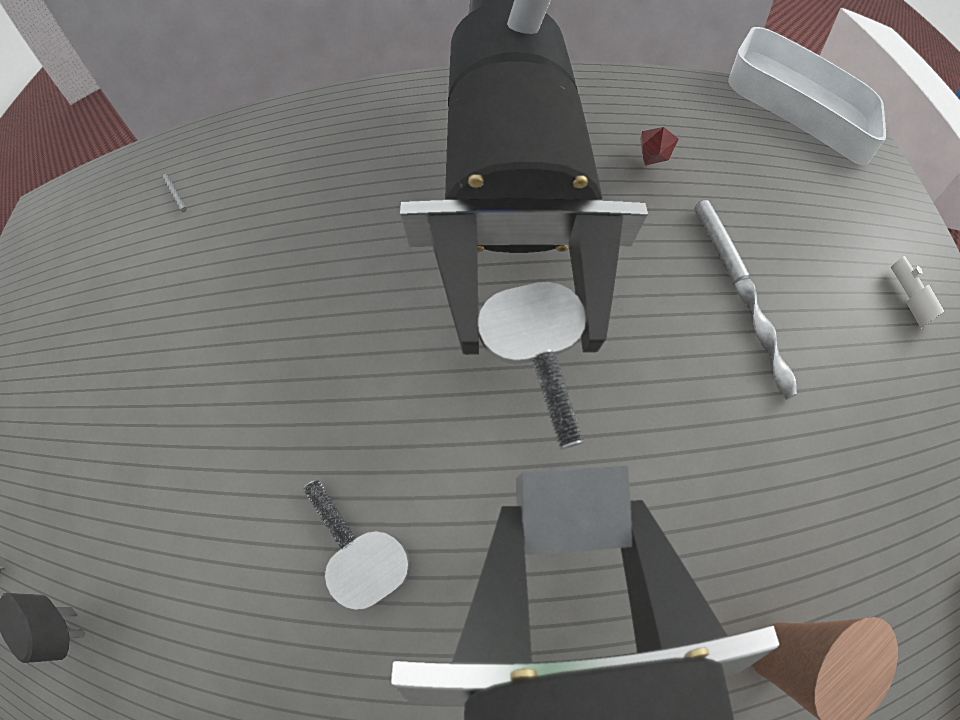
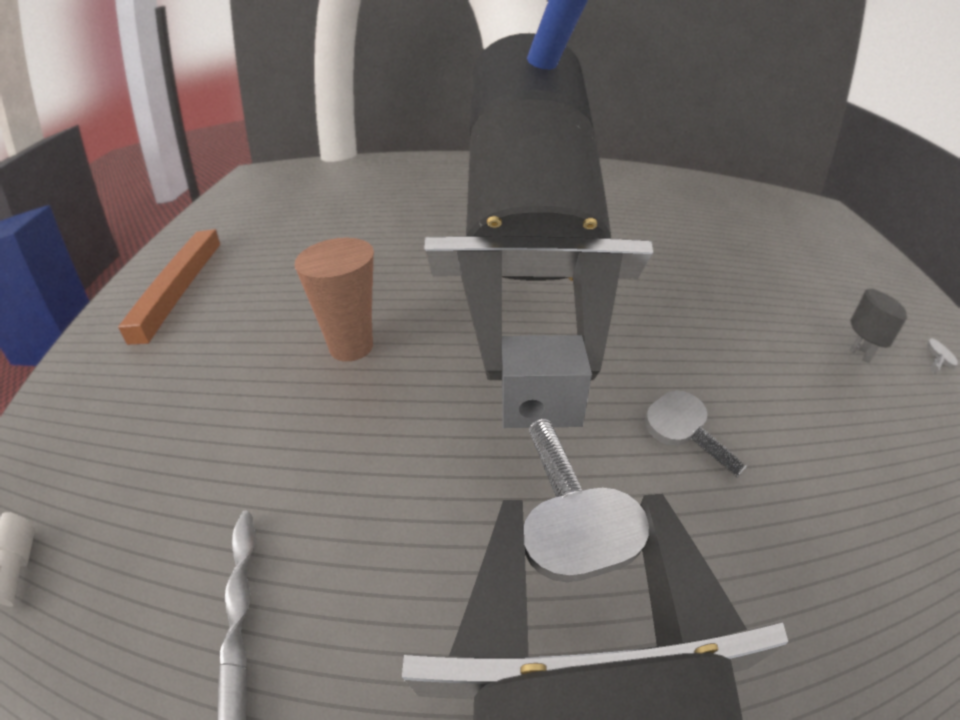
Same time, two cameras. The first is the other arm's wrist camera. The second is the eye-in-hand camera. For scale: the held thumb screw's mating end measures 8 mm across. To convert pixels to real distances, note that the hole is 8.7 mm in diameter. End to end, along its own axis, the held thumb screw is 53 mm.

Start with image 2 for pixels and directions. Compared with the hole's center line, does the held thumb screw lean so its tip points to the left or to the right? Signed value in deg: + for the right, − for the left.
-14

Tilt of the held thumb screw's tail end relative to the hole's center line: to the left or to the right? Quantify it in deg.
14° right

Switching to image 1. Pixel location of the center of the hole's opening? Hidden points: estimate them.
(581, 472)

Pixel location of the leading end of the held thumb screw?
(572, 445)

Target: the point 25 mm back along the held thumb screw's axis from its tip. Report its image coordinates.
(547, 368)

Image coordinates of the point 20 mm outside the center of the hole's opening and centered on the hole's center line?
(577, 406)

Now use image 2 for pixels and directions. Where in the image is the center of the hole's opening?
(531, 409)

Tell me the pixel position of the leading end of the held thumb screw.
(540, 427)

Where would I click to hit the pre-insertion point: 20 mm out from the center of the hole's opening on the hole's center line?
(535, 454)

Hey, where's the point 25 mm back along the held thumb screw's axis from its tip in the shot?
(566, 487)

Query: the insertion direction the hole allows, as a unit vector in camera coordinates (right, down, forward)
[0.03, -0.61, 0.79]

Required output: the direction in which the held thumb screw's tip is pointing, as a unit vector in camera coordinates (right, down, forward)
[-0.22, -0.60, 0.77]

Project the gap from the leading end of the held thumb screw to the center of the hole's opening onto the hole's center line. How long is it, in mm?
8.1 mm

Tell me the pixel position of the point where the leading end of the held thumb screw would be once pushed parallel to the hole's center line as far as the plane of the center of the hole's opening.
(538, 409)

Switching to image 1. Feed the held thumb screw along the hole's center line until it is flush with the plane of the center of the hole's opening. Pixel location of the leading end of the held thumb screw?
(573, 473)

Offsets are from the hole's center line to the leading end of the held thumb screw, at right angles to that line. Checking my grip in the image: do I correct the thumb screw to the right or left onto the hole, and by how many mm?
Right, 2.3 mm
